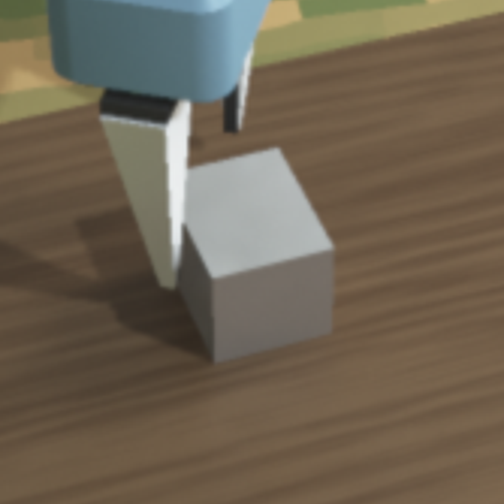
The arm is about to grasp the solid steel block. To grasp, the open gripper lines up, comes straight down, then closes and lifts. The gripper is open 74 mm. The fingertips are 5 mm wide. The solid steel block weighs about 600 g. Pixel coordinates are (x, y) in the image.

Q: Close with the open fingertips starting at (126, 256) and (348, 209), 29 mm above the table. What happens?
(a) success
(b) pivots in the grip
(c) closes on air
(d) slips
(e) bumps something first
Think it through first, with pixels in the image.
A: Way in: clear.
The fingers overlap it by 9 mm from their tips.
Width at the pads: 40 mm
Once gripped, the pads press on it head-on.
Weight: about 600 g
Center of mass: (246, 254), 1 mm horizontally from the middle of where it's gripped
The pads can hold that.
Answer: a
